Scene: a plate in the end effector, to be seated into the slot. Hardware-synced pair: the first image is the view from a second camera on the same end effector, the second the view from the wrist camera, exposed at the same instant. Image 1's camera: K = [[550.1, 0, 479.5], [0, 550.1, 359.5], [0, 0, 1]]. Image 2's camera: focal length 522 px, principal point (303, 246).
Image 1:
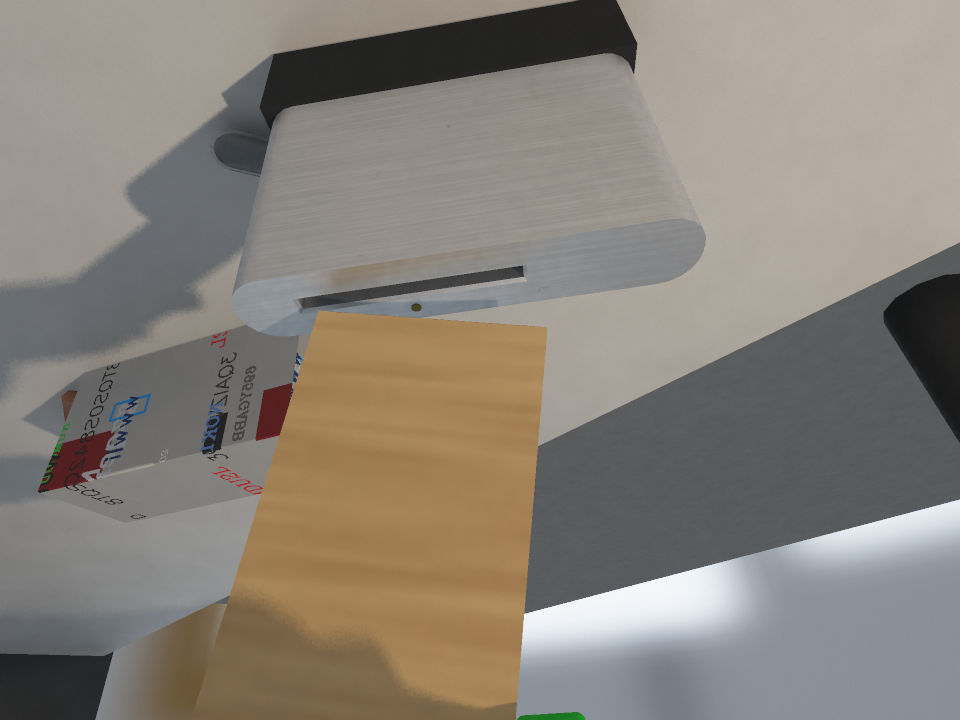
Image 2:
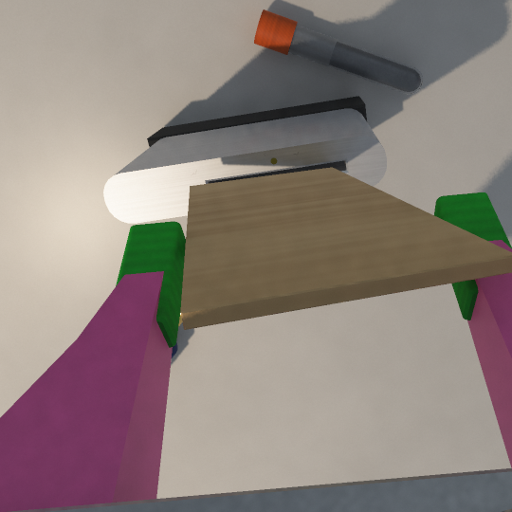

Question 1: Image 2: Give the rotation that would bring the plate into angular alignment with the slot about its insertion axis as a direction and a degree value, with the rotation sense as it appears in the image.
anticlockwise 3.7 deg
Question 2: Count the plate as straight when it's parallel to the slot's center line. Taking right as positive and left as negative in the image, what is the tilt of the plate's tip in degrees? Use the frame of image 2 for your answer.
-9.3°
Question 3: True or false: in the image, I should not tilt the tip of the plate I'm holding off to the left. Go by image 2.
True
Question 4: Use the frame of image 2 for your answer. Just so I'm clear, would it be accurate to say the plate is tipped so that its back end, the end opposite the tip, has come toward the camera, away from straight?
Yes
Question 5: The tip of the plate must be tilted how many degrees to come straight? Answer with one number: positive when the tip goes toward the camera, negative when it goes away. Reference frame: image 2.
+10.0°
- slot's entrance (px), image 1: (410, 290)
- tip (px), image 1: (431, 321)
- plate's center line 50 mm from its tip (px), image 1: (373, 615)
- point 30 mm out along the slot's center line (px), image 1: (411, 429)
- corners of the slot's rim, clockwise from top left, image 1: (296, 301), (523, 267), (524, 279), (303, 311)
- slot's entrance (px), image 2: (276, 176)
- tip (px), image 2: (263, 180)
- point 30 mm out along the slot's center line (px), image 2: (271, 207)
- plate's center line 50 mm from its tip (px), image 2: (292, 214)
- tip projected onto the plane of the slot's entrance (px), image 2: (264, 173)
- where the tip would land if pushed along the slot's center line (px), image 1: (430, 292)
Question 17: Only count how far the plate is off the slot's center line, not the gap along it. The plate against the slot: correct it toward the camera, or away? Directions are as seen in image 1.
toward the camera
